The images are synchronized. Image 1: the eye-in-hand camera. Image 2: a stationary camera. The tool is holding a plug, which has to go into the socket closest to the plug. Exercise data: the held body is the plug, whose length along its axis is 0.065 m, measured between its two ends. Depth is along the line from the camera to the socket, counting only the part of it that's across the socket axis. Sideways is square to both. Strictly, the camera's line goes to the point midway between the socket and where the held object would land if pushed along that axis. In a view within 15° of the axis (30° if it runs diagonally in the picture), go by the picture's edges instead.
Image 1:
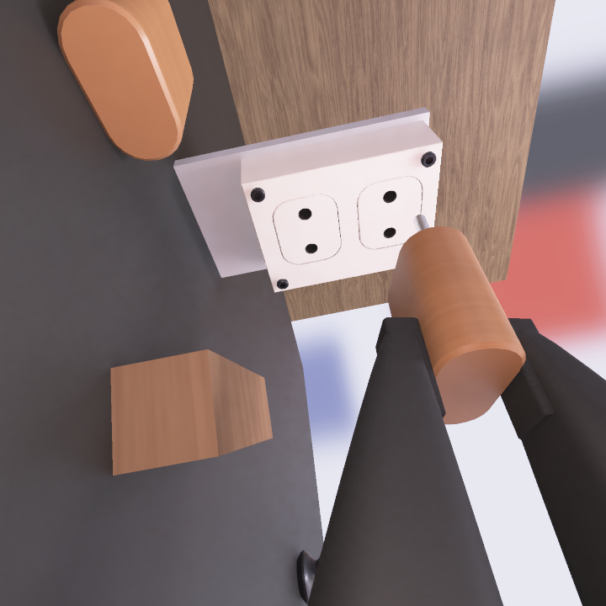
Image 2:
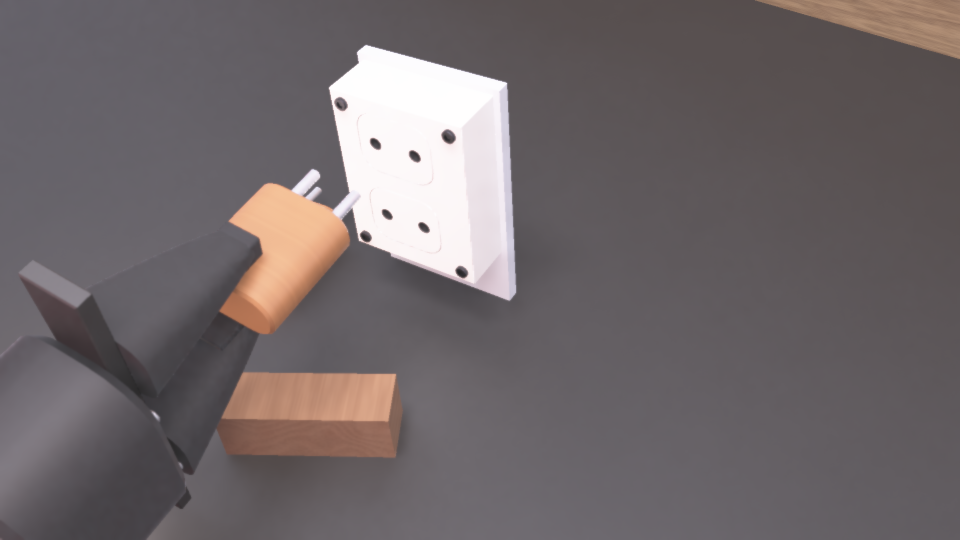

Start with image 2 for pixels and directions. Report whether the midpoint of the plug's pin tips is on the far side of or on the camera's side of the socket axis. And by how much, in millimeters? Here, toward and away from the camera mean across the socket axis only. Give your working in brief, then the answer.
Image 2: tip at (336, 183), socket at (394, 150)
Image 1: tip at (412, 240), socket at (389, 215)
Let g be the gap along the axis, d the offset away from image 2's camera, and s the offset downward in image 2
s ≈ -6.0 mm
In image 2 it looks 25.0 mm out along the axis: 0.78 g + 0.63 d + 0.01 s = 25.0
In image 1 it looks 12.3 mm out along the axis: 0.61 g - 0.71 d + 0.35 s = 12.3
Solving: g = 28.6 mm, d = 4.3 mm
Answer: 4.3 mm to the far side

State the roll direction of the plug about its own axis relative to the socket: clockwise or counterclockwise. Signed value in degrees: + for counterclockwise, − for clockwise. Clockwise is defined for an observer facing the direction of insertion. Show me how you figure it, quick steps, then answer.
Across its tip, its midline runs from (311, 170) to (361, 195)
Matched to the socket, that would run from (312, 174) to (360, 191)
So it's rolled about 11° clockwise
Answer: -11

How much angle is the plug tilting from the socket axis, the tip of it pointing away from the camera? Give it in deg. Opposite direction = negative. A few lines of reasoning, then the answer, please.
Tip at (336, 183)
50 mm back along its center line: (253, 272)
If it were straight, that would be at (250, 262)
The difference has a component of 5.0 px away from the camera
At about 1.35 px/mm, that's 5.0 / 1.35 = 3.7 mm
Its rear end leans asin(3.7 / 50) = 4° that way, so its tip points towards the camera
Answer: -4

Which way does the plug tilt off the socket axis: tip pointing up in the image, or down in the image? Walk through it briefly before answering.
Tip at (336, 183)
50 mm back along its center line: (253, 272)
If it were straight, that would be at (250, 262)
The difference has a component of 9.8 px down in the image
At about 2.88 px/mm, that's 9.8 / 2.88 = 3.4 mm
Its rear end leans asin(3.4 / 50) = 4° that way, so its tip points up in the image
Answer: Up

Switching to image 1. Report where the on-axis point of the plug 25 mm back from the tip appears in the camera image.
(428, 285)

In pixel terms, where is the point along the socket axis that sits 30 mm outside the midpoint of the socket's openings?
(410, 257)

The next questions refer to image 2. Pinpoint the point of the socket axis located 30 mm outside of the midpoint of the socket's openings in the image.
(350, 192)

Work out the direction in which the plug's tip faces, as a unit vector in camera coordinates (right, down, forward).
[0.50, -0.68, 0.53]

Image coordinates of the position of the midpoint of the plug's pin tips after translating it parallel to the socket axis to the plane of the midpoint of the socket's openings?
(379, 143)

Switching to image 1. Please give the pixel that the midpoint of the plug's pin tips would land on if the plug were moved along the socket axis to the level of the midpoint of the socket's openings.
(391, 200)
